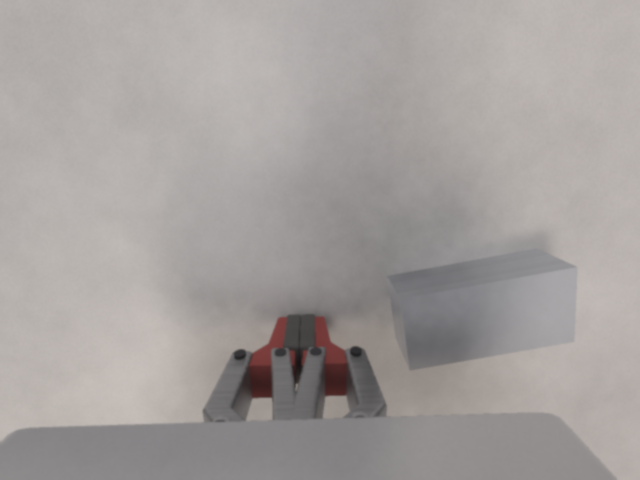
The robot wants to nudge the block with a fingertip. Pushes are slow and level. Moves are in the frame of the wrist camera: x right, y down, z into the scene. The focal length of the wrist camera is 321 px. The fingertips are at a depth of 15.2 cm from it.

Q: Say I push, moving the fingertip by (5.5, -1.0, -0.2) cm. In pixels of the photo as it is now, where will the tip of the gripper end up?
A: (418, 309)

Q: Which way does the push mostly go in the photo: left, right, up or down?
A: right

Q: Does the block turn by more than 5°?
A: No
